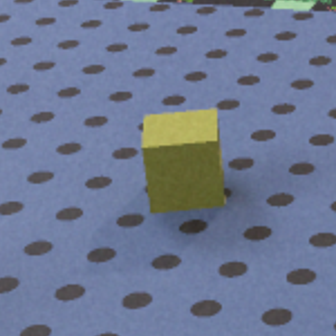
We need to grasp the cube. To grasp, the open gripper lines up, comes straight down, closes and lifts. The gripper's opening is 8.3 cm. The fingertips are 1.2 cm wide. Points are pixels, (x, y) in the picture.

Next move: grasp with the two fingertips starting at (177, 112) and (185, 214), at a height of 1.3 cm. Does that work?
Yes.
